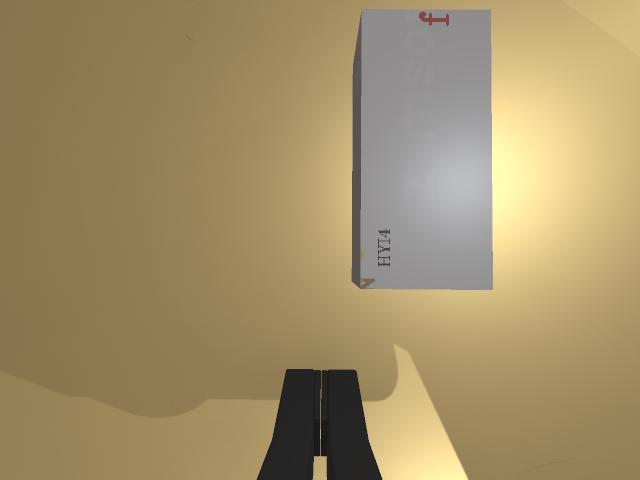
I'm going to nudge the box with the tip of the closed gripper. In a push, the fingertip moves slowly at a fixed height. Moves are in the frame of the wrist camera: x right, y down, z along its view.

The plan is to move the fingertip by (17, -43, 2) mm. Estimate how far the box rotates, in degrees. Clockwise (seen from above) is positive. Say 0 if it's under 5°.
0

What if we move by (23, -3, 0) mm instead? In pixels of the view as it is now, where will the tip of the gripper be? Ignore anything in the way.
(390, 379)
